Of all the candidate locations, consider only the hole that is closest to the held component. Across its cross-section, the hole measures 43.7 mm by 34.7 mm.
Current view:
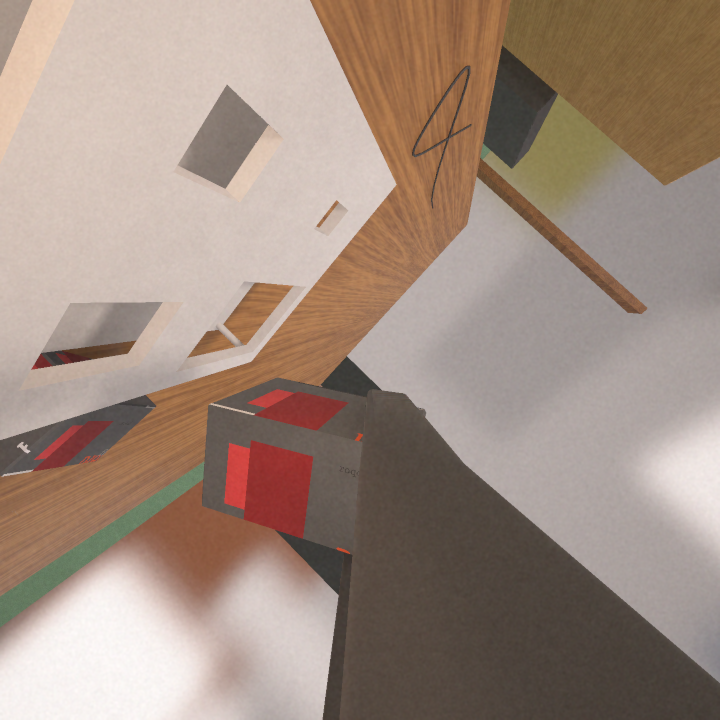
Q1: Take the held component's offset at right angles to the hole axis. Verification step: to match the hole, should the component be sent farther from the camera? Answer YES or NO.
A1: NO

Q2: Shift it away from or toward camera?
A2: Toward

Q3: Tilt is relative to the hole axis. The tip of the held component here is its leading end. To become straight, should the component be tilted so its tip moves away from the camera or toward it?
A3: It should be tilted so its tip moves toward the camera.

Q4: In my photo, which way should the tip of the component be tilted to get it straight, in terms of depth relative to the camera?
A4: Toward the camera

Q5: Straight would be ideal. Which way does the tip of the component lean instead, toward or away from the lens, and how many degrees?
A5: Away from the lens, 24.3°

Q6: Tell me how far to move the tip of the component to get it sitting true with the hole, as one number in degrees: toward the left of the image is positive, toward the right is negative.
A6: -25.1°

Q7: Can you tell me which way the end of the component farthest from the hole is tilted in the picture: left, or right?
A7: Right

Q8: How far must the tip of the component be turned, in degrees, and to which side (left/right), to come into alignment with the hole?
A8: 25.1 degrees, right

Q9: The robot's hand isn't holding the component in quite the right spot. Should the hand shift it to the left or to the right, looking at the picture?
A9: It should shift it to the left.

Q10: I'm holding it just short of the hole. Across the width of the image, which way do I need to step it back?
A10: To the left.

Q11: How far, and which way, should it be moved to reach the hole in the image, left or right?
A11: 9.3 mm left
